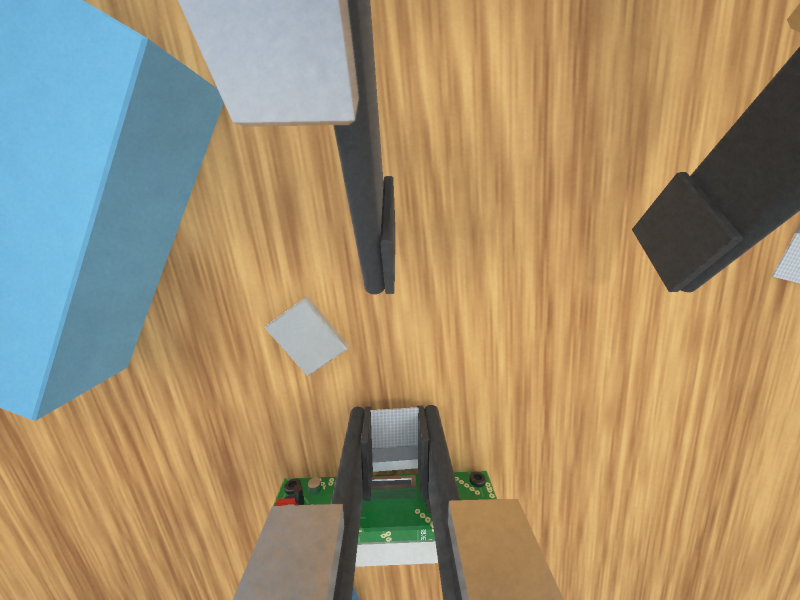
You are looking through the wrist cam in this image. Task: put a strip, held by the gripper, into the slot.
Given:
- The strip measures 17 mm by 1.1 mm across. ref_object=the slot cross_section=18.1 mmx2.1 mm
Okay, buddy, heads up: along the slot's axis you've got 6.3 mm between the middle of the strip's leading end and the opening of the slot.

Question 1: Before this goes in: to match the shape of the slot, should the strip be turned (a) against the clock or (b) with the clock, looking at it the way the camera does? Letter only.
b
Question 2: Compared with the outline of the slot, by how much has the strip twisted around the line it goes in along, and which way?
Anticlockwise, 4°.
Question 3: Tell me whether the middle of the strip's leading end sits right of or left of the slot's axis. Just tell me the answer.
Right
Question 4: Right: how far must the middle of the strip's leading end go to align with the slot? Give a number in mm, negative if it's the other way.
-3.1
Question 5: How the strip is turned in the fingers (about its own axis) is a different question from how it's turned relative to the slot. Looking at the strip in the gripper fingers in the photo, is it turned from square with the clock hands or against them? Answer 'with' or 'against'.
against
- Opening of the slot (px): (387, 482)
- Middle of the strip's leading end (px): (395, 468)
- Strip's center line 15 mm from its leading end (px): (394, 434)
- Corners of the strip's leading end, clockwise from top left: (372, 469), (417, 465), (418, 468), (372, 471)
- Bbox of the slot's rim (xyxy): [363, 479, 411, 485]
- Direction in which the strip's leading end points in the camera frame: [0.01, 0.97, 0.24]
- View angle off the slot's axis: 44°
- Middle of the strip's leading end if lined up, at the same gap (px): (387, 468)
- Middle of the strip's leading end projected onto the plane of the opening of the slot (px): (395, 482)
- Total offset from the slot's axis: 3.1 mm
